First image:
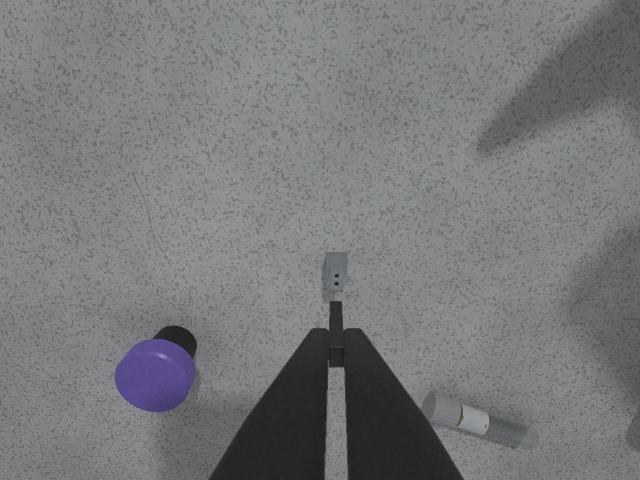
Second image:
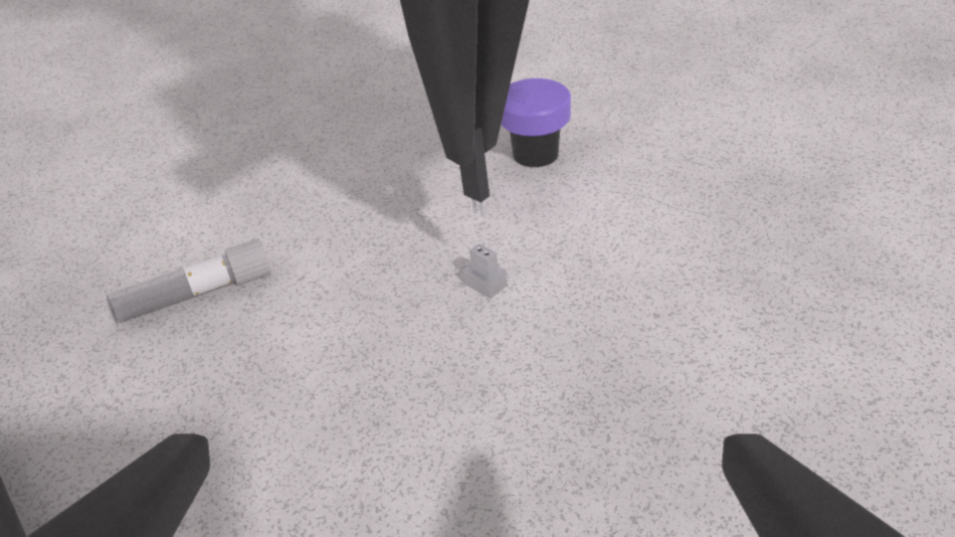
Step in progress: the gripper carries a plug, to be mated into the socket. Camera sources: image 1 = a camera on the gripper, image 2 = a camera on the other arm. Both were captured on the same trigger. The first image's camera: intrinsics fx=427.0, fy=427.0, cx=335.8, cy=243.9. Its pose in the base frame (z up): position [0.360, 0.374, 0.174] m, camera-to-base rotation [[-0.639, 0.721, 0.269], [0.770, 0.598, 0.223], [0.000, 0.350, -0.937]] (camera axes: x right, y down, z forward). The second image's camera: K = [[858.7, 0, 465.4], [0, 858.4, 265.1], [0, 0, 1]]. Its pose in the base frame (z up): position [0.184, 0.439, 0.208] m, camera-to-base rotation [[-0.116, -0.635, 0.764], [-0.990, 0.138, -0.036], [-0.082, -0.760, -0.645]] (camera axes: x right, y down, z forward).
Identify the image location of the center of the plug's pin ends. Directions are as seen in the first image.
(335, 300)
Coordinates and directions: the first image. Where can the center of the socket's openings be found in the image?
(336, 280)
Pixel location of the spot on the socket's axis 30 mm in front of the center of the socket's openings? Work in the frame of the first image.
(336, 317)
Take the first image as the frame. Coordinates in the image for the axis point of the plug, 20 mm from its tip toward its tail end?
(336, 330)
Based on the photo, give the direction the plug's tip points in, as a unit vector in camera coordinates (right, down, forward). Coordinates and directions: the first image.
[-0.01, -0.39, 0.92]
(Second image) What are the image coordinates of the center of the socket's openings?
(483, 251)
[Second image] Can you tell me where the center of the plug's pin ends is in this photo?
(479, 214)
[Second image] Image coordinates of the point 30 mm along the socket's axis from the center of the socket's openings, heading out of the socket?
(476, 181)
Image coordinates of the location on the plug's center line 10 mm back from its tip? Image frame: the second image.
(476, 189)
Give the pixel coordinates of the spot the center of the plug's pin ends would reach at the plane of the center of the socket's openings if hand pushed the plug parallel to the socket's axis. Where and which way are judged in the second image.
(482, 250)
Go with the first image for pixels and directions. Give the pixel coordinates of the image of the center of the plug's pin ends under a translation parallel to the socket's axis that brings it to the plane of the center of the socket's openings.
(335, 281)
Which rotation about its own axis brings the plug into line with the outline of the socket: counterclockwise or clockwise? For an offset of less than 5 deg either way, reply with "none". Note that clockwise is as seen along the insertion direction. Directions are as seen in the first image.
none
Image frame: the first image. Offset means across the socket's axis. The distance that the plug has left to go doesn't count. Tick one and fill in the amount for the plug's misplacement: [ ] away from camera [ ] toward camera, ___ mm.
Away from camera, 0.6 mm
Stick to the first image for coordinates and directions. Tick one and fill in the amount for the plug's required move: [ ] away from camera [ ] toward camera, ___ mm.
Toward camera, 0.6 mm
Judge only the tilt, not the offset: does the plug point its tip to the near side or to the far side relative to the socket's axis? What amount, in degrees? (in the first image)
Near side, 2 deg
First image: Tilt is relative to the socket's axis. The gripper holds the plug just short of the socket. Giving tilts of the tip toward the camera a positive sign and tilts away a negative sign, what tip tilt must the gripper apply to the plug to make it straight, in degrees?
-2°
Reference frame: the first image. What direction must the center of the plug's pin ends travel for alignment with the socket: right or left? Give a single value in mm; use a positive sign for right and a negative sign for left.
0.4
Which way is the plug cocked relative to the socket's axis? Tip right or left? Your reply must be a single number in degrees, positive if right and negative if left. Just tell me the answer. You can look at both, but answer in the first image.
-1
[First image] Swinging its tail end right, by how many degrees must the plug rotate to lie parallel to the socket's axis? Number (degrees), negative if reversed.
-1
